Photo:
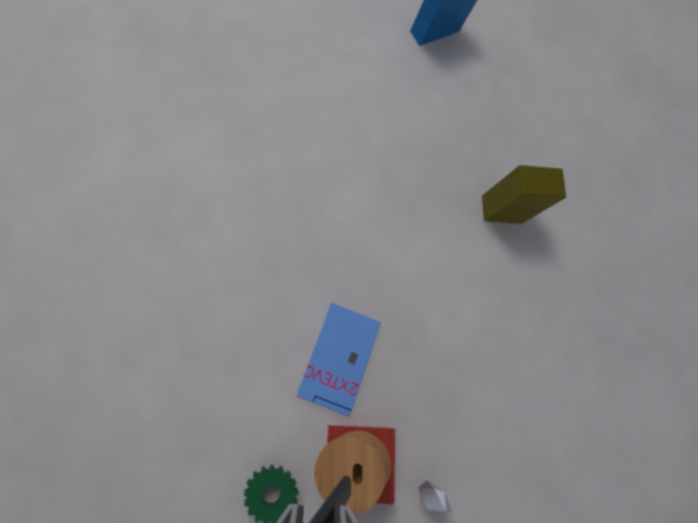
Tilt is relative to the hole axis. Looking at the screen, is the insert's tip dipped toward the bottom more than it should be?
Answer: No
